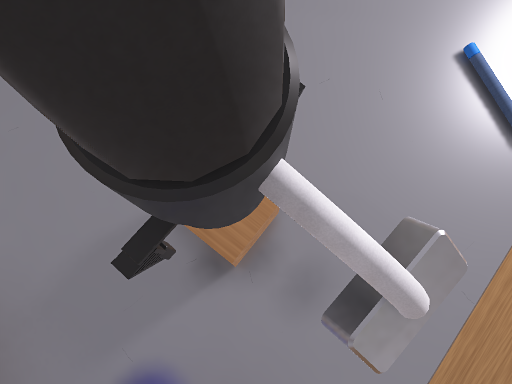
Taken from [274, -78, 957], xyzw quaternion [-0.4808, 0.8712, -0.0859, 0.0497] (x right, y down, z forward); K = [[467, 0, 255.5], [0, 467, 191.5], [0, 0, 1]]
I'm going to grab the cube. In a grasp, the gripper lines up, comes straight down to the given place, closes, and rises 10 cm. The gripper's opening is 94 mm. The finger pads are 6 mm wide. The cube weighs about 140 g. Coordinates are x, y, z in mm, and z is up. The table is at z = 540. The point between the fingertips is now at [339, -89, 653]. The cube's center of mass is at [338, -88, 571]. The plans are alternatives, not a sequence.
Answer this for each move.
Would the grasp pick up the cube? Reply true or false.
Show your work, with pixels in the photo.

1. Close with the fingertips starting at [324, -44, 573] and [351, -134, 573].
Open fingertips: [190, 256] and [265, 171]
Their height above the table: 33 mm
Way in: clear.
The fingers overlap it by 28 mm from their tips.
Width at the pads: 61 mm
Once gripped, the pads press on it head-on.
Weight: about 140 g
Center of mass: [228, 213], 2 mm horizontally from the middle of where it's gripped
The pads can hold that.
Answer: true

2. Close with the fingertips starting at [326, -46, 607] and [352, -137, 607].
Open fingertips: [186, 249] and [268, 158]
Their height above the table: 67 mm
Way in: clear.
Between the pads: nothing. They close 5 mm short of it.
Answer: false

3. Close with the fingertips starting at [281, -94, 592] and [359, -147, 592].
Open fingertips: [271, 266] and [274, 149]
Their height above the table: 52 mm
Way in: clear.
The fingers overlap it by 10 mm from their tips.
They meet a corner or a slope.
That's too steep for friction to hold.
Answer: false

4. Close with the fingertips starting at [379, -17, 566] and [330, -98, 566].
Open fingertips: [131, 217] and [242, 216]
Their height above the table: 26 mm
Way in: a finger hits the cube at [251, 214].
Answer: false

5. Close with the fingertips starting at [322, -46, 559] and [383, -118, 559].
Open fingertips: [196, 257] and [231, 155]
Their height above the table: 19 mm
Way in: clear.
The fingers overlap it by 43 mm from their tips.
Width at the pads: 67 mm
Once gripped, the pads press on it about 10° from head-on.
Weight: about 140 g
Center of mass: [228, 213], 16 mm horizontally from the middle of where it's gripped
The pads can hold that.
Answer: true

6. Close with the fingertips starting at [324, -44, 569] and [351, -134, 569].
Open fingertips: [191, 256] and [265, 172]
Their height above the table: 29 mm
Way in: clear.
The fingers overlap it by 32 mm from their tips.
Width at the pads: 61 mm
Once gripped, the pads press on it head-on.
Weight: about 140 g
Center of mass: [228, 213], 1 mm horizontally from the middle of where it's gripped
The pads can hold that.
Answer: true

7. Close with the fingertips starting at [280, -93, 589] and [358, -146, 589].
Open fingertips: [271, 268] and [274, 152]
Their height above the table: 49 mm
Way in: clear.
The fingers overlap it by 13 mm from their tips.
They meet a corner or a slope.
That's too steep for friction to hold.
Answer: false

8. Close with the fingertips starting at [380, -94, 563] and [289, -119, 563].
Open fingertips: [209, 171] and [289, 244]
Their height above the table: 23 mm
Way in: clear.
The fingers overlap it by 39 mm from their tips.
Width at the pads: 61 mm
Once gripped, the pads press on it head-on.
Weight: about 140 g
Center of mass: [228, 213], 16 mm horizontally from the middle of where it's gripped
The pads can hold that.
Answer: true
